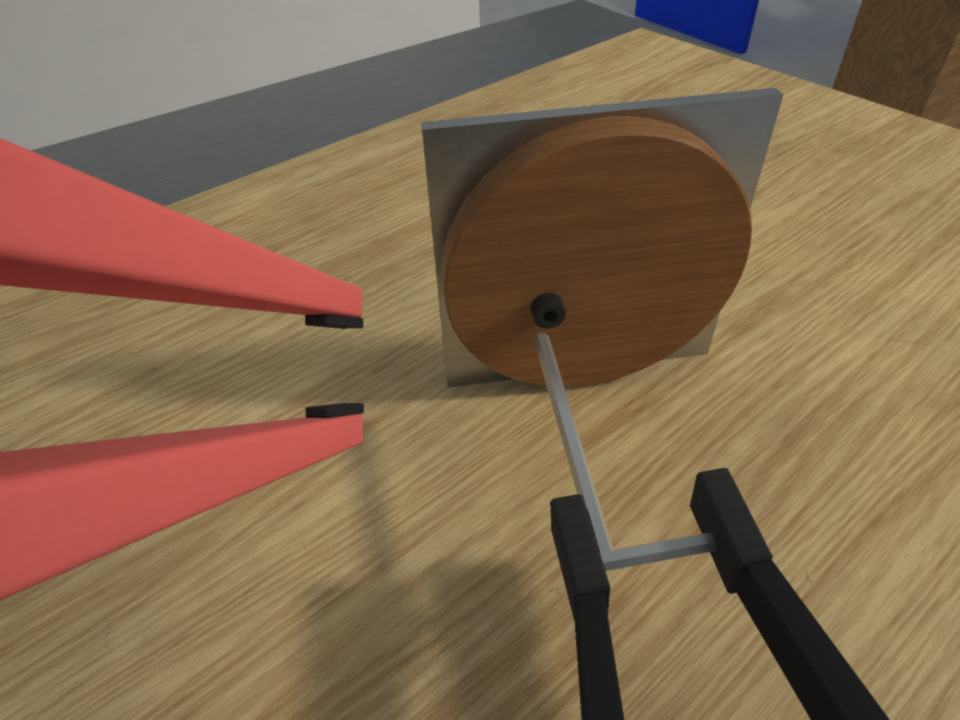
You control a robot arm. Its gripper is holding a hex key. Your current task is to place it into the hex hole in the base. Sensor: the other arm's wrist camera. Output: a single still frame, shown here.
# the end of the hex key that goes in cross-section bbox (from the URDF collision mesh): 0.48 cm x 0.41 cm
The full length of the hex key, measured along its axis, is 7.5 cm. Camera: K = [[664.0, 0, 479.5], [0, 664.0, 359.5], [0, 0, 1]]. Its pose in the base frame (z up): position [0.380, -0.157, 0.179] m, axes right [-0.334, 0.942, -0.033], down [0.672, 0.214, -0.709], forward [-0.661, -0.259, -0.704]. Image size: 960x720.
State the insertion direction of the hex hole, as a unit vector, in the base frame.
[-0.88, -0.47, 0.00]
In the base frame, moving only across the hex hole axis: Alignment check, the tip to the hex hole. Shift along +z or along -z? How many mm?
2 mm +z
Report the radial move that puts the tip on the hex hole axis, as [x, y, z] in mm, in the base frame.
[-2.0, 3.9, 1.6]
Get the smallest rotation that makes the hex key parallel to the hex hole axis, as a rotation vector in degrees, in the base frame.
[2, -4, 0]
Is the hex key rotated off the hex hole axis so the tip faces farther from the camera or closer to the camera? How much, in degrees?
4 degrees closer
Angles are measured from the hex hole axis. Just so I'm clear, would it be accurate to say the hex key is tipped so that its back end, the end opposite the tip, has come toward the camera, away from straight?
No
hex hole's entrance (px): (550, 317)
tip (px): (540, 337)
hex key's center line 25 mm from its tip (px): (559, 401)
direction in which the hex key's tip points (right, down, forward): [-0.15, -0.74, 0.65]
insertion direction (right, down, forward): [-0.14, -0.69, 0.71]
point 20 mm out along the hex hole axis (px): (565, 362)
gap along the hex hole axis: 7 mm
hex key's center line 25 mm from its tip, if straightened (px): (559, 397)
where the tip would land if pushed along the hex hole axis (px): (536, 322)
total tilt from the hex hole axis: 4 degrees
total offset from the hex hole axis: 5 mm
